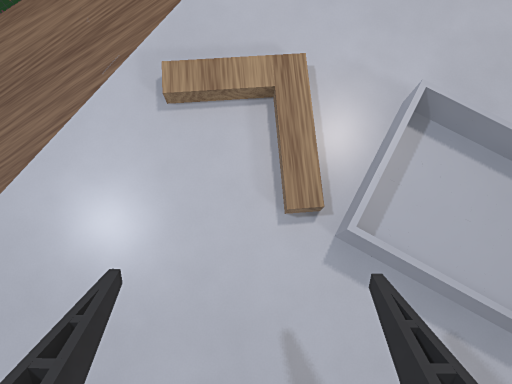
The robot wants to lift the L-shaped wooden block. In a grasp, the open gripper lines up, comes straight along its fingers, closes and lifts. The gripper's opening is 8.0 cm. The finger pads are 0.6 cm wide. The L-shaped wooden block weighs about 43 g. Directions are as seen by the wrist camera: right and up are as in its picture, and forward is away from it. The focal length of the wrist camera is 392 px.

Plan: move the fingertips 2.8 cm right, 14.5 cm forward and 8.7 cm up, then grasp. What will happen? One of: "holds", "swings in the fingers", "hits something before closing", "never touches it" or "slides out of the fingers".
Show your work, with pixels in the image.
Open fingertips: (234, 105) and (349, 108)
Their height above the table: 0.8 cm
Way in: clear.
The fingers overlap it by 1.3 cm from their tips.
Width at the pads: 2.4 cm
Once gripped, the pads press on it about 5° from head-on.
Weight: about 43 g
Center of mass: (263, 110)
The pads can hold that.
Answer: holds

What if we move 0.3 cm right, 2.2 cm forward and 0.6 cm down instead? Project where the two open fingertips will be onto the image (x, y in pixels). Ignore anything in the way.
(149, 278) and (360, 281)

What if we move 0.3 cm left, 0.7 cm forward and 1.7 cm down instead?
(120, 323) and (356, 327)

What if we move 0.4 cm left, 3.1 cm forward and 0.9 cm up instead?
(137, 237) and (336, 240)
